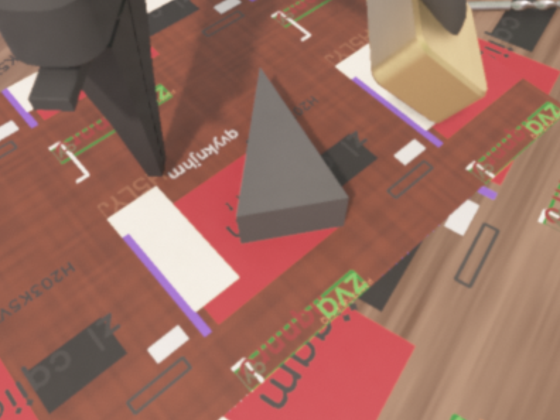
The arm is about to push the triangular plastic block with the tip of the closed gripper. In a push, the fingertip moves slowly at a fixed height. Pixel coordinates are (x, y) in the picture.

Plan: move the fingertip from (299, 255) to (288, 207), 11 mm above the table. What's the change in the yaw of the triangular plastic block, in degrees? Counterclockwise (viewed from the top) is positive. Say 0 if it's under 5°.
0
